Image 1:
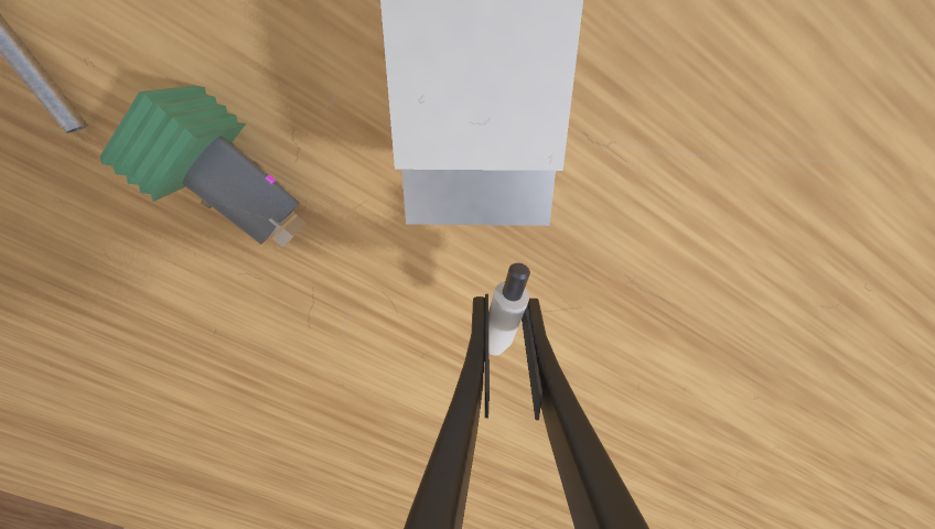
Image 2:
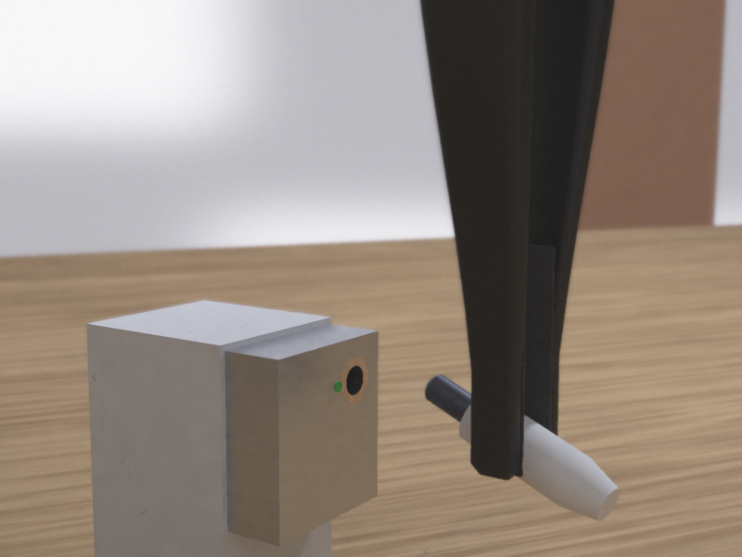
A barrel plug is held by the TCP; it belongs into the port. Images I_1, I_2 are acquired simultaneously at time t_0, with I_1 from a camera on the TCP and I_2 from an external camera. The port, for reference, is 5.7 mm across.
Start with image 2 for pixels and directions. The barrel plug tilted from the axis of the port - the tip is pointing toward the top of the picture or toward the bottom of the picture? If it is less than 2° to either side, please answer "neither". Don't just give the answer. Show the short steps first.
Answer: Tip at [431, 385]
30 mm back along its center line: [561, 473]
If it were straight, that would be at [583, 410]
The difference has a component of 65.6 px toward the bottom of the picture
At about 5.92 px/mm, that's 65.6 / 5.92 = 11.1 mm
Its rear end leans asin(11.1 / 30) = 22° that way, so its tip points toward the top of the picture
Answer: up
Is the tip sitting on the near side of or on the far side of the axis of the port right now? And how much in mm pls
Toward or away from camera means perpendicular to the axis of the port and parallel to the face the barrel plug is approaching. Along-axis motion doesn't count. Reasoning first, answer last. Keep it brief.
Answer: Image 2: tip at [431, 385], port at [354, 380]
Image 1: tip at [520, 268], port at [509, 211]
Let g be the gap along the axis, d the offset away from image 2's camera, and s the offset downward in image 2
s ≈ -1.5 mm
In image 2 it looks 14.3 mm out along the axis: 0.83 g + 0.56 d = 14.3
In image 1 it looks 3.6 mm across the axis (right is positive): 0.92 d - 0.38 s = 3.6
Solving: g = 15.0 mm, d = 3.3 mm
Answer: far side, 3.3 mm
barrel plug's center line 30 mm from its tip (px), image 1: [499, 331]
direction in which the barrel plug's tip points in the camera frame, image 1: [0.11, -0.65, -0.75]
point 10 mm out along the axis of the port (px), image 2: [398, 388]
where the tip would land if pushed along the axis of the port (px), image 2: [365, 374]
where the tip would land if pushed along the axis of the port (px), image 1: [524, 212]
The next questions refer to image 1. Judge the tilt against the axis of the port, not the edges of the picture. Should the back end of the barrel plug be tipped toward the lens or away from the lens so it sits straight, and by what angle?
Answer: Toward the lens, 20°
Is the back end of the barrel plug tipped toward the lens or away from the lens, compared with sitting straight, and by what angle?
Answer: Away from the lens, 20°
